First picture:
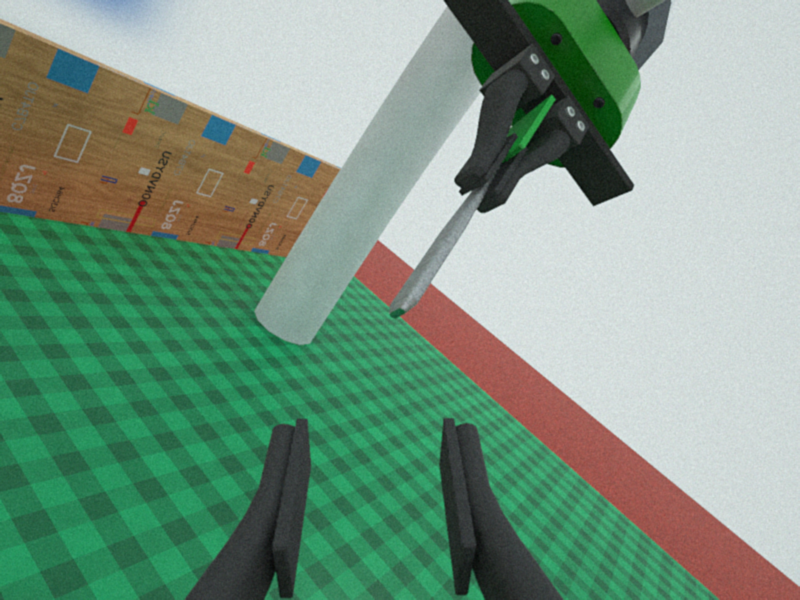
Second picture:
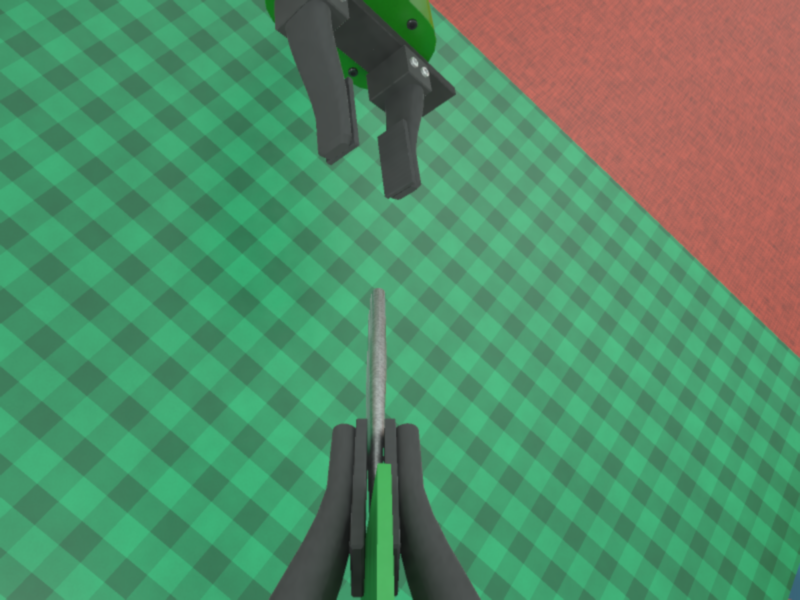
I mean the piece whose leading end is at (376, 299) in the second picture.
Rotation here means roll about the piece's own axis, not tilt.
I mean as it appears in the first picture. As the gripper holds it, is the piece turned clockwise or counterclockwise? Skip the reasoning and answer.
counterclockwise
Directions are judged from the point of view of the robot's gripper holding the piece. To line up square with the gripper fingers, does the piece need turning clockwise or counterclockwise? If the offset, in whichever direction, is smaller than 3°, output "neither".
counterclockwise
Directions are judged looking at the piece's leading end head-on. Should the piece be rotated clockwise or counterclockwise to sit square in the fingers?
clockwise
